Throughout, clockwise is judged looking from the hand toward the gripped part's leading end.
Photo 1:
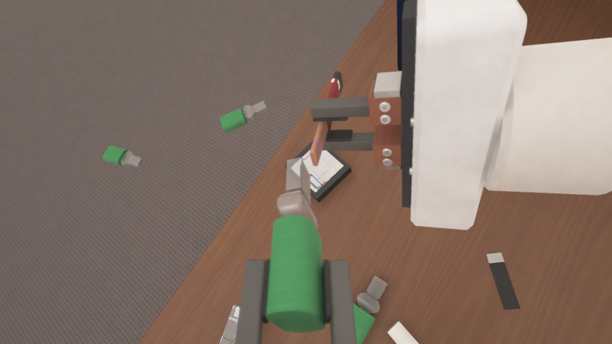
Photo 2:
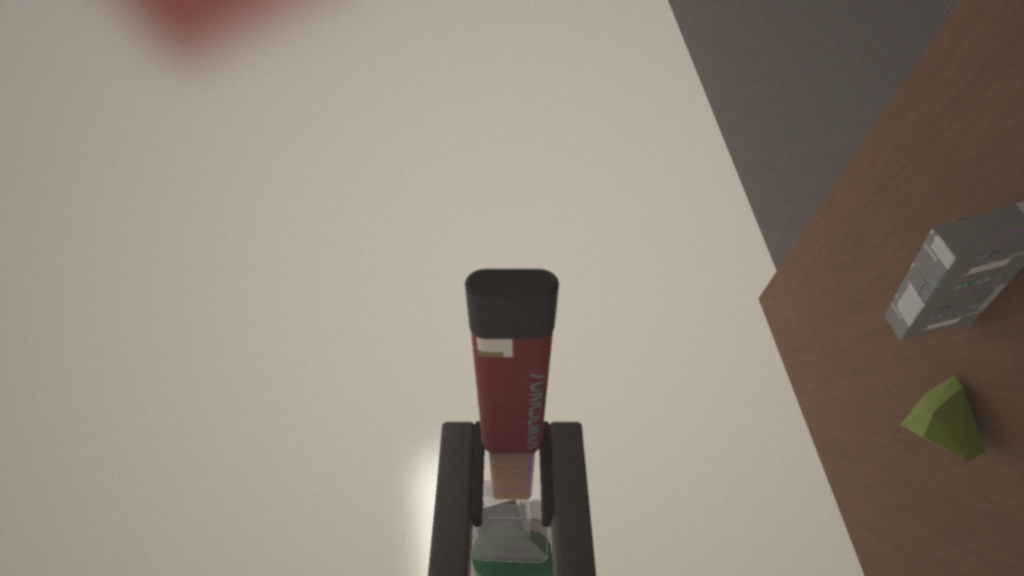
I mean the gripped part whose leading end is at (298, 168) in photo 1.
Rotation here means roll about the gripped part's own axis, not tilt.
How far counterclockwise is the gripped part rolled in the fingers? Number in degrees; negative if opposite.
19
